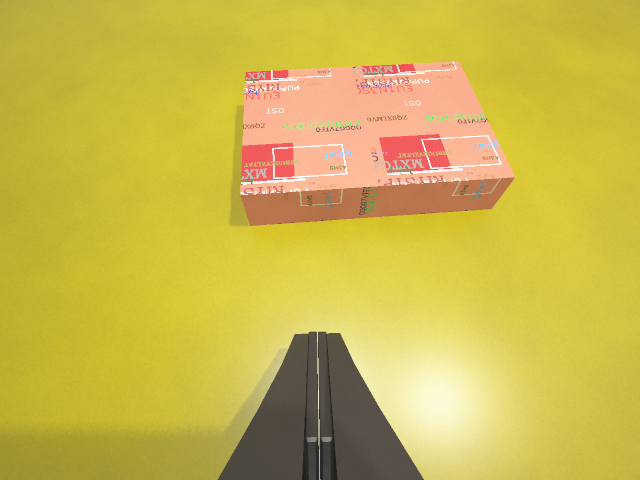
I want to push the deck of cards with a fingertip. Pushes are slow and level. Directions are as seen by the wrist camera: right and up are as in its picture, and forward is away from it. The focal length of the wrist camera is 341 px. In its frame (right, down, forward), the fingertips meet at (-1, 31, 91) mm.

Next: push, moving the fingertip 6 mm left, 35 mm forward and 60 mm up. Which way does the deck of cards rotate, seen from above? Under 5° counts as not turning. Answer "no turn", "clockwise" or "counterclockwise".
clockwise

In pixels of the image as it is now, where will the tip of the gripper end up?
(301, 162)

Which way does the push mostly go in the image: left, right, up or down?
up

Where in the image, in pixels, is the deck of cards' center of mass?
(362, 137)

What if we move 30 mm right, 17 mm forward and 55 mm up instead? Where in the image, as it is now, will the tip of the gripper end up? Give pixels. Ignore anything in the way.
(411, 166)

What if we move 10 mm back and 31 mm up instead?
(317, 239)

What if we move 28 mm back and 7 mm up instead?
(316, 370)

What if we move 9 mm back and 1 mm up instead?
(317, 364)

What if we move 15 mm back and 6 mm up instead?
(317, 352)
